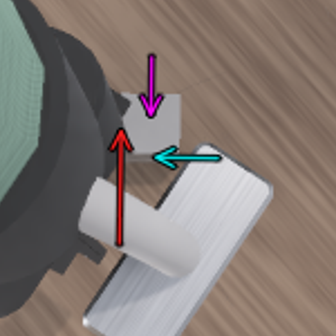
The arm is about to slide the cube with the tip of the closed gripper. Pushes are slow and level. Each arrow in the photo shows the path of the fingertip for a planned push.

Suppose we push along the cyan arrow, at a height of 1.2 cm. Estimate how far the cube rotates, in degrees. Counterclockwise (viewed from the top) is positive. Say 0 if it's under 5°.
-46
